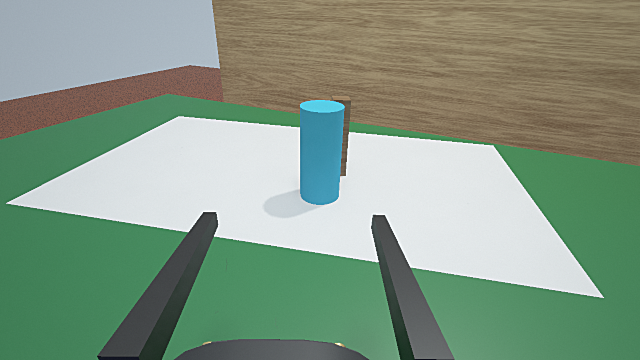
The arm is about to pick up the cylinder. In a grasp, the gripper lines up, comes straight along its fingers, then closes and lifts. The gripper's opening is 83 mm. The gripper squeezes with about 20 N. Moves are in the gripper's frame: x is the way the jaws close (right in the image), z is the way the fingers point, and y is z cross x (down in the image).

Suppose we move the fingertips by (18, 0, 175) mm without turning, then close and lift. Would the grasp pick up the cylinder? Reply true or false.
false
